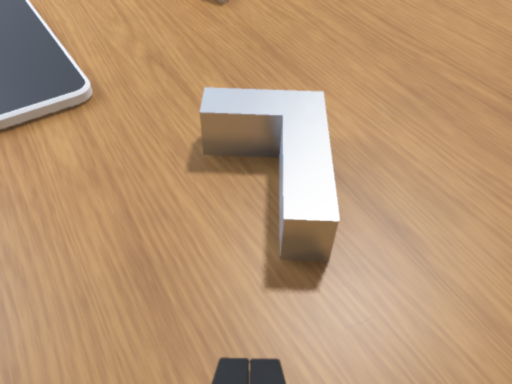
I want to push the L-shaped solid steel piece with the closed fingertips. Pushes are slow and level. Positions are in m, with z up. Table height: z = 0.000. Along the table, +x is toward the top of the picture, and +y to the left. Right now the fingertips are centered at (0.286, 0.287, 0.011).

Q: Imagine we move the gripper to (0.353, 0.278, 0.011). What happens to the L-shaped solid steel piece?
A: It slides along with almost no turn.

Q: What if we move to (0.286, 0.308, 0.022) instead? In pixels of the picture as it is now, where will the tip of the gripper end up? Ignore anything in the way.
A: (174, 367)

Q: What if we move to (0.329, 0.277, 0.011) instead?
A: (278, 261)

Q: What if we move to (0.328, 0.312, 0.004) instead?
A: (184, 275)
